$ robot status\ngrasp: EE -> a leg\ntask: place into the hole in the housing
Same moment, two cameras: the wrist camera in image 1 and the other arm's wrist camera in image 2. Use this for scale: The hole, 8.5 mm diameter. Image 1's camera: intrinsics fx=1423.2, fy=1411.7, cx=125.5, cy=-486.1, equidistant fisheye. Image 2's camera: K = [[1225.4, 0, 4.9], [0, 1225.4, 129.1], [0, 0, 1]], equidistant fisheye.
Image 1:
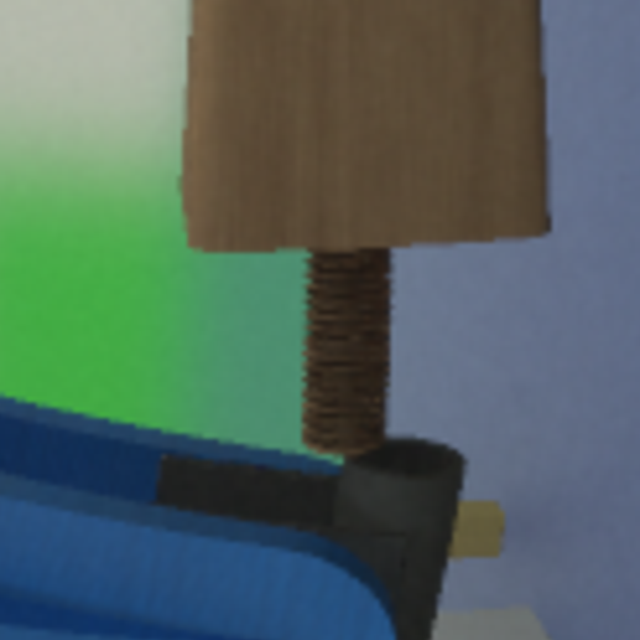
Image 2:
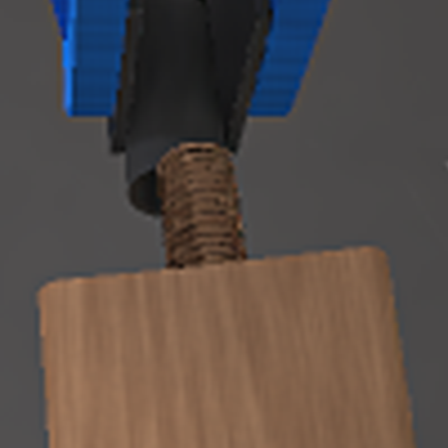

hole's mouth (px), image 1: [405, 456]
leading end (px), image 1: [343, 442]
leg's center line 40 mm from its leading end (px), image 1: [352, 21]
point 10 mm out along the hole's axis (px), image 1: [422, 357]
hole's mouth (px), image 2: [179, 191]
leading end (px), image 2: [195, 165]
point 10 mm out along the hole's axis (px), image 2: [186, 274]
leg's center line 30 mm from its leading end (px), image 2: [225, 428]
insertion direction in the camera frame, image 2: [0.00, -0.82, 0.58]
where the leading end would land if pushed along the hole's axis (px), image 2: [194, 161]
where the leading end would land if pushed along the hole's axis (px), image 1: [342, 446]

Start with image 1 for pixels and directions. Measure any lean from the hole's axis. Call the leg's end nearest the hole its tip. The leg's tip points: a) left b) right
b

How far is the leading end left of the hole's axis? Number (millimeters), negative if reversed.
5.7

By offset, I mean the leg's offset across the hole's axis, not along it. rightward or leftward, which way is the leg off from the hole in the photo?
leftward

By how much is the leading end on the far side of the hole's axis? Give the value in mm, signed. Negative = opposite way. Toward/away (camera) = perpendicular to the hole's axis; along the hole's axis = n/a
0.7

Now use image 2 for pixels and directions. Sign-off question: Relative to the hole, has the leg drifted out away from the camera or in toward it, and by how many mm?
In toward the camera, 5.4 mm

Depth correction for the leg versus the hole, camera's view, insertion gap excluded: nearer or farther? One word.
farther
